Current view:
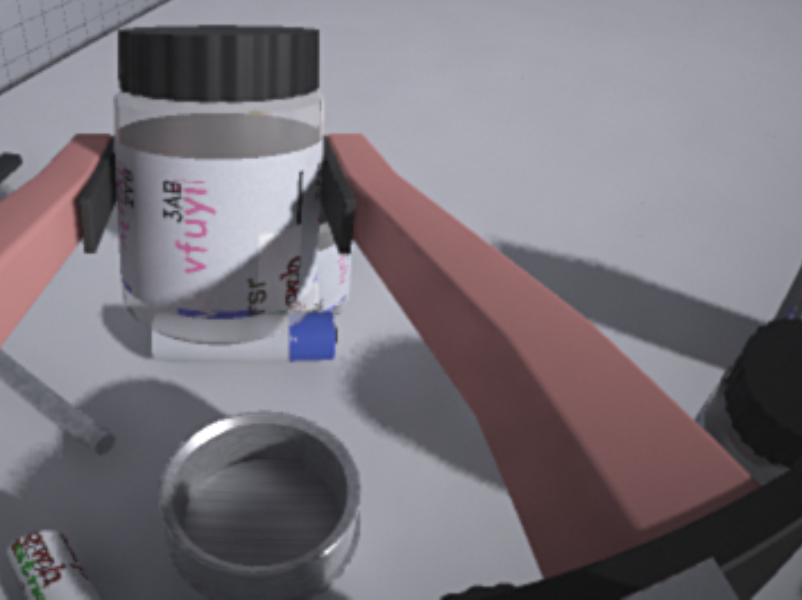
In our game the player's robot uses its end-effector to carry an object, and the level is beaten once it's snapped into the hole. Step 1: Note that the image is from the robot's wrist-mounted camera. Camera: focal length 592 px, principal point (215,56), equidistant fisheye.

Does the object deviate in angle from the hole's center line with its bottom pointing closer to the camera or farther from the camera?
closer

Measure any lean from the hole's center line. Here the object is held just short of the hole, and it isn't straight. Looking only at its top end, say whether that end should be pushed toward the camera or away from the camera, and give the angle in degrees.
Toward the camera, 15.1°

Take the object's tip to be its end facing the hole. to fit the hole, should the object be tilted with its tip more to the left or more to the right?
right

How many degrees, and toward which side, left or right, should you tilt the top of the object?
5.8 degrees, left

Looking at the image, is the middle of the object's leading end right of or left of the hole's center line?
left

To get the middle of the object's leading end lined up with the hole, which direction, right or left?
right

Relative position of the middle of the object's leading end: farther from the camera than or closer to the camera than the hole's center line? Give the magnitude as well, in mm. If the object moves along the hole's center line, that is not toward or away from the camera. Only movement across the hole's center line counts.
farther, 26 mm

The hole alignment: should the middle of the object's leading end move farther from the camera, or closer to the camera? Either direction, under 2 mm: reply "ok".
closer

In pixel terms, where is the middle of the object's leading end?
(218,298)

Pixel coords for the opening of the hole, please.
(259,487)

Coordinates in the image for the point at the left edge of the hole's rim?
(170,494)

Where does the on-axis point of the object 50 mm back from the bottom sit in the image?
(218,87)

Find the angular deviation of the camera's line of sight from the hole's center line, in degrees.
27.5°

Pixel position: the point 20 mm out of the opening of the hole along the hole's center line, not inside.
(256,450)

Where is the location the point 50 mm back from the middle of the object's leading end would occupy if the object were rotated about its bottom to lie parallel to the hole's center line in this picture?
(195,107)

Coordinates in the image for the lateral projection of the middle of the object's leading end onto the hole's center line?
(249,380)

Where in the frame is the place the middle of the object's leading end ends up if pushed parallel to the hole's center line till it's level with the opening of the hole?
(233,414)
